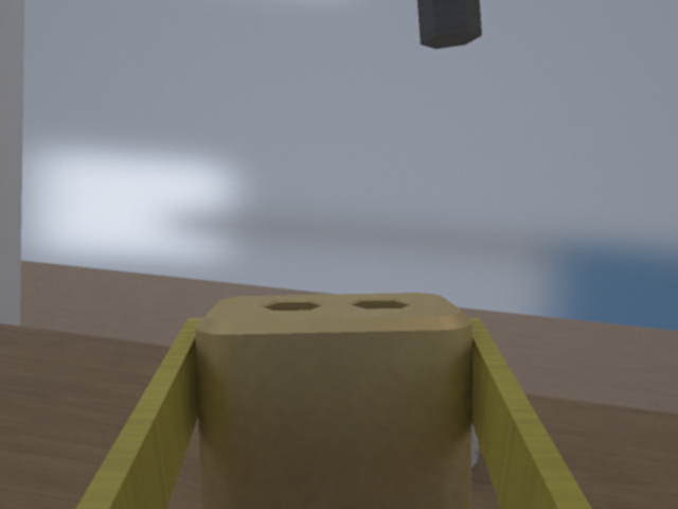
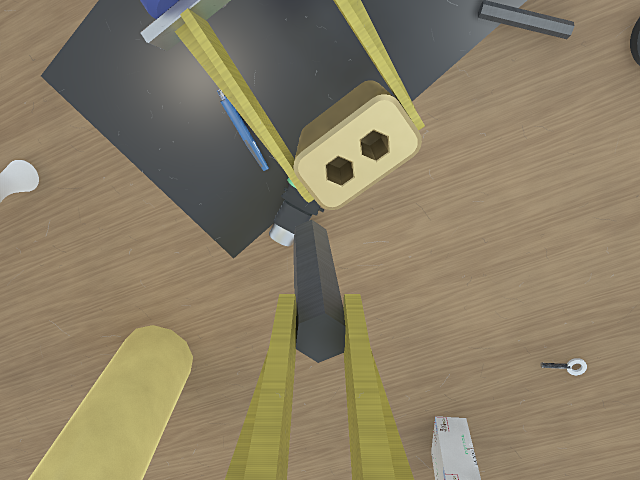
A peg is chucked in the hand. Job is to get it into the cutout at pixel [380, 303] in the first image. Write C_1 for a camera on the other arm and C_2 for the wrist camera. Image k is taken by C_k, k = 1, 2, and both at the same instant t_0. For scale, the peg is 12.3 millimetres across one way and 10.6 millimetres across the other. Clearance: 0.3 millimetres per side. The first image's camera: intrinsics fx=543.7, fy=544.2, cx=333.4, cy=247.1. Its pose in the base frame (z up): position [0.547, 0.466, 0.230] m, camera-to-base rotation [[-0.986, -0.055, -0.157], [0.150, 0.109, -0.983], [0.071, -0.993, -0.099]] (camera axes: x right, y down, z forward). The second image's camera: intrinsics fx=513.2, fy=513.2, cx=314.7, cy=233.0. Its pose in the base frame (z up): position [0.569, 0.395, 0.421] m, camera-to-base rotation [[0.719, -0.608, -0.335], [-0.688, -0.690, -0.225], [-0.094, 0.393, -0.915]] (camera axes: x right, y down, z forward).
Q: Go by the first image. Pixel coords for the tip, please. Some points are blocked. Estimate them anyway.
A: x=450, y=40
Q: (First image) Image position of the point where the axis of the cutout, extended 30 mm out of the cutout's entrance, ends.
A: x=379, y=157
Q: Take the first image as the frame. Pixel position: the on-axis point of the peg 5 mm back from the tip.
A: x=449, y=14
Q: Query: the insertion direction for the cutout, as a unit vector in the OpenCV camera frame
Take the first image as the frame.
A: [0.01, 1.00, 0.08]
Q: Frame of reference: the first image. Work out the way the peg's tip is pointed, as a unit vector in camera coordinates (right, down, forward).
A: [0.09, 0.99, 0.08]
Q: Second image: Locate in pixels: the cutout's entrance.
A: x=339, y=171
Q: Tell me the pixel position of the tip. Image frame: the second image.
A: x=309, y=236
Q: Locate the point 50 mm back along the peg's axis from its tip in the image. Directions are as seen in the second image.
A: x=317, y=303
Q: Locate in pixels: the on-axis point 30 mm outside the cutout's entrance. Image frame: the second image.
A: x=342, y=191
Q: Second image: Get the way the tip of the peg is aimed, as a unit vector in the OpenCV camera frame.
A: [-0.05, -0.32, 0.95]
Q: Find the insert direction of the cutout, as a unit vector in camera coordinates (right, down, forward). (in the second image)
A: [0.02, -0.36, 0.93]
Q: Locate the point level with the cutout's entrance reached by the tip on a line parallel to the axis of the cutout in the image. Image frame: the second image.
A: x=312, y=191
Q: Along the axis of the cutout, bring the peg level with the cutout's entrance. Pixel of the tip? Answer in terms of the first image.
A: x=449, y=301
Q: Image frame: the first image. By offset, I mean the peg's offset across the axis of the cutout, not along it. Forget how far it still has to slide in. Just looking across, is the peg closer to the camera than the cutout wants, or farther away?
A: farther away
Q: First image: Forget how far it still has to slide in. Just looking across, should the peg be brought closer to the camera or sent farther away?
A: closer
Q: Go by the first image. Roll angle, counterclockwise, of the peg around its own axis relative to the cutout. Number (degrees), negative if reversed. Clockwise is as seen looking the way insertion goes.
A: -14
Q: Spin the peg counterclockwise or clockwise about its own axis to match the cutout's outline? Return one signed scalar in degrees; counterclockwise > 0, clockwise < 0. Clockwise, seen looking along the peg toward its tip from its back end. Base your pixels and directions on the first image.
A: +14
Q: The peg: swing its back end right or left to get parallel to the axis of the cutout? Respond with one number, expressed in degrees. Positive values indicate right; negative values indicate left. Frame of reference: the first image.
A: +4
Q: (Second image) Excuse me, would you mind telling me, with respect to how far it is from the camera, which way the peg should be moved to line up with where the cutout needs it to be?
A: Nearer the camera
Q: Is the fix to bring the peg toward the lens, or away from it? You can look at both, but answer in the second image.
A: Toward the lens, 8.6 mm.
